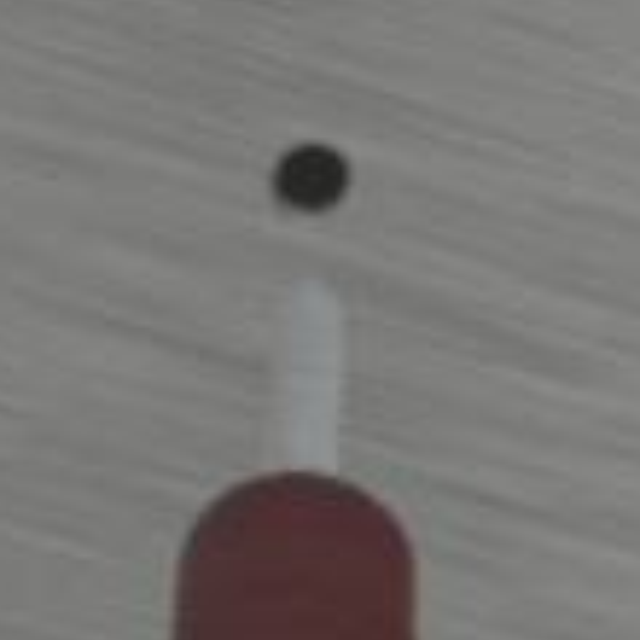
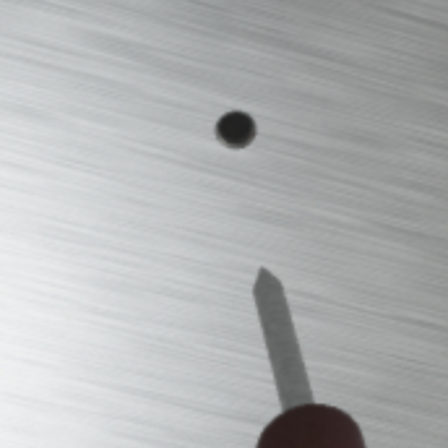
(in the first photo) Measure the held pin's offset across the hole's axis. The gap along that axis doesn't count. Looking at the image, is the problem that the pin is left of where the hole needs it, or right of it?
It's left of it.

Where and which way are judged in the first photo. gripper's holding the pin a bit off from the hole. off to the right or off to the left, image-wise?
to the left

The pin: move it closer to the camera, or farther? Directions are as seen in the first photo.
Farther

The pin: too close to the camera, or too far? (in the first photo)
Too close

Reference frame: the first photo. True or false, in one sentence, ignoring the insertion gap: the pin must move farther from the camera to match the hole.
True, it must move farther from the camera.

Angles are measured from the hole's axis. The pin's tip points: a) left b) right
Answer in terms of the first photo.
b
